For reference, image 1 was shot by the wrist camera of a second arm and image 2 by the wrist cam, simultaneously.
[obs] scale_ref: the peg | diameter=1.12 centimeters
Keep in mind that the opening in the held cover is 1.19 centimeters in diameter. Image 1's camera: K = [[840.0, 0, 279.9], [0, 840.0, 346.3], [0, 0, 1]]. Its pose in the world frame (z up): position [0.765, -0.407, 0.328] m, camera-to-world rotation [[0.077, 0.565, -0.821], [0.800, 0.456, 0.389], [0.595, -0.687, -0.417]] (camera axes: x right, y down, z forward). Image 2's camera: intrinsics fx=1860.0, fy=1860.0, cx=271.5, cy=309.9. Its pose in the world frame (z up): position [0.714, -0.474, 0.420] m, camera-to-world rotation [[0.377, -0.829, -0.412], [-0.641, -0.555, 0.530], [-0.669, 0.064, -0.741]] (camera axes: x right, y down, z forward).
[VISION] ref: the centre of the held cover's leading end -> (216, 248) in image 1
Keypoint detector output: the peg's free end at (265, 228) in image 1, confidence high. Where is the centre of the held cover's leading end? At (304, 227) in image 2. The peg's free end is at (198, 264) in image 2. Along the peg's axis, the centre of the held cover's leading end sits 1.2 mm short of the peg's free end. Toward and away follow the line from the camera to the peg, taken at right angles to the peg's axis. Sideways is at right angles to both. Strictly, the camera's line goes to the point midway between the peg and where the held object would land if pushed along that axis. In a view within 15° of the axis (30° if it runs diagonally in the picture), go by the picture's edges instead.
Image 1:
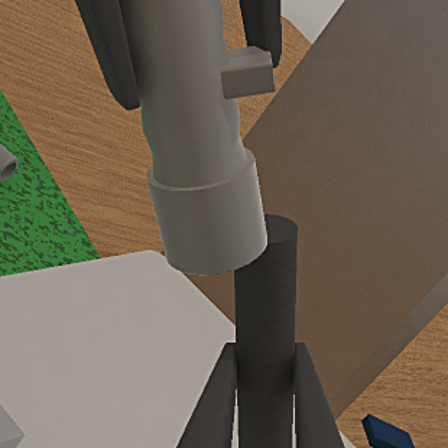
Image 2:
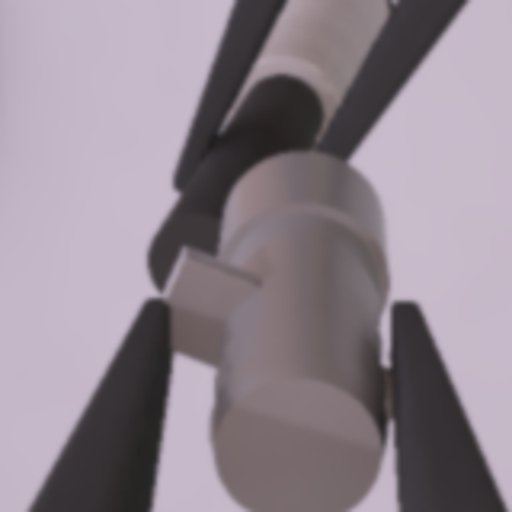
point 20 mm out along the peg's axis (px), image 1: (265, 114)
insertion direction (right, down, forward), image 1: [-0.01, 0.82, 0.57]
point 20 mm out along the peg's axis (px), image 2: (157, 338)
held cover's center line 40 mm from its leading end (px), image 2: (299, 409)
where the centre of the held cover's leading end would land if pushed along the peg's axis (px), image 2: (305, 222)
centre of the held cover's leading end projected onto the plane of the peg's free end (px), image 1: (217, 255)
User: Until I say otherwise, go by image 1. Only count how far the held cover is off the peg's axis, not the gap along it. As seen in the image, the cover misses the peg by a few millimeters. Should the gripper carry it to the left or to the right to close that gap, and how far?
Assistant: To the right, 8.2 mm
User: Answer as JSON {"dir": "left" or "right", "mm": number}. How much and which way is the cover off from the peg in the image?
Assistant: {"dir": "left", "mm": 8.2}
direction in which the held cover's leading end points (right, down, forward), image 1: [0.13, 0.80, 0.58]
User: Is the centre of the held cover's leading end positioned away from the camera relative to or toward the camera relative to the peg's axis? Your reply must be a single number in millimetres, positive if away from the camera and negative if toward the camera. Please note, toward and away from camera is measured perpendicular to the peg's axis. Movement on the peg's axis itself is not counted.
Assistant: -9.5
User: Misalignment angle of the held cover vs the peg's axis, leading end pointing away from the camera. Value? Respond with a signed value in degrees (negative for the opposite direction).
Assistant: 1
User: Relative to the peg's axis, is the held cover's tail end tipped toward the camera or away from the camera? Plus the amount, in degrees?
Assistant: toward, 1°
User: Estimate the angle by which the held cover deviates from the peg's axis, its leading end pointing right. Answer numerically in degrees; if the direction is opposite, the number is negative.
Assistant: 8
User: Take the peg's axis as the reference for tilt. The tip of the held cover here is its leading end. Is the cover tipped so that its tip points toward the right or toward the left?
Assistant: Its tip points toward the right.
